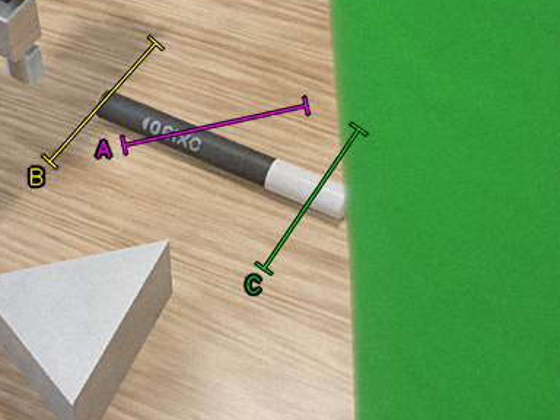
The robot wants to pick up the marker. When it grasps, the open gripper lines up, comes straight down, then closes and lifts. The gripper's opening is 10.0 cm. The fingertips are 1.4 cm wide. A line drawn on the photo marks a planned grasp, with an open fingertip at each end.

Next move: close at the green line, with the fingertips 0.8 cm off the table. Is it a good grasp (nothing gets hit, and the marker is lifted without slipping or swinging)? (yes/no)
yes
